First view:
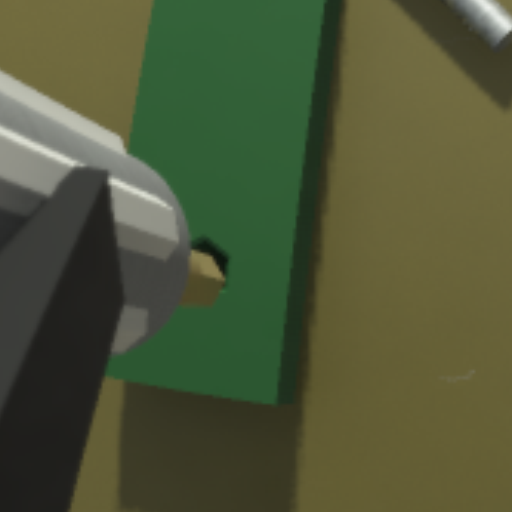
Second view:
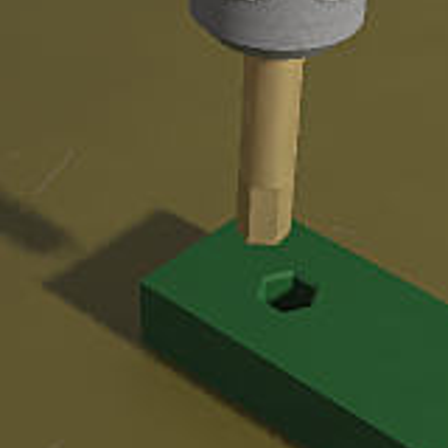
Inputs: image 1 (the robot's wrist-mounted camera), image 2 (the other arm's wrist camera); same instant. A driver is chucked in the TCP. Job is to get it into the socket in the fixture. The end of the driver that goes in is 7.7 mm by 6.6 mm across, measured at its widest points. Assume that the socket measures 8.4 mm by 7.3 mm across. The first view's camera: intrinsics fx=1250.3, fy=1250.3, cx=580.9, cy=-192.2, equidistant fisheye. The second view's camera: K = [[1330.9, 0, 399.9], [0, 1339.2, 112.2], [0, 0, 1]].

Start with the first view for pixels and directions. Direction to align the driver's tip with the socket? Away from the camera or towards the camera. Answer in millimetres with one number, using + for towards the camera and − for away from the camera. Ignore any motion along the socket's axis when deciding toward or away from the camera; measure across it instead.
-4
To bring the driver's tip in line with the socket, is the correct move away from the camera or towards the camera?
away
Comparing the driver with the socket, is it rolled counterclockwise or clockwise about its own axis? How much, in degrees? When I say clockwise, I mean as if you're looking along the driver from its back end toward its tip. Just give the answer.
clockwise, 21°
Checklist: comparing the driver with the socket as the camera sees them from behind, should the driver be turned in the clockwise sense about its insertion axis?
No
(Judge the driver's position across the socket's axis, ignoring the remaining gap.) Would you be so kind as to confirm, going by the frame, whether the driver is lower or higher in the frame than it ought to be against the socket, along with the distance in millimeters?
Lower, 2 mm
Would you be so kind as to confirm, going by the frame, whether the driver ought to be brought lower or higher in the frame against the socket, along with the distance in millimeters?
Higher, 2 mm
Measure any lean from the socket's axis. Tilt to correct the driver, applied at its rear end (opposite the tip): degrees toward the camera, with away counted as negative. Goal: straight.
2°
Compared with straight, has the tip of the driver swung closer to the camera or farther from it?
closer
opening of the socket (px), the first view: [200, 269]
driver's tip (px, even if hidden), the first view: [199, 281]
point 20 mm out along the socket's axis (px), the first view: [156, 254]
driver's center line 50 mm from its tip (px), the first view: [29, 233]
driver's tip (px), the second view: [262, 232]
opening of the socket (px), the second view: [288, 290]
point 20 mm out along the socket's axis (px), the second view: [293, 180]
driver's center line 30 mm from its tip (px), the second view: [274, 44]
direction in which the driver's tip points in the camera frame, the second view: [-0.10, 0.85, 0.51]
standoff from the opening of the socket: 12 mm
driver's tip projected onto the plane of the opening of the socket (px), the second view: [260, 295]
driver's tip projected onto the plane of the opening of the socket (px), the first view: [222, 288]
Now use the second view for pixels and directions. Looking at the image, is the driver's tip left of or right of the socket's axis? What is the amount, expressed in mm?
left, 4 mm
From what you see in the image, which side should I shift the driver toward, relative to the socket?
The right
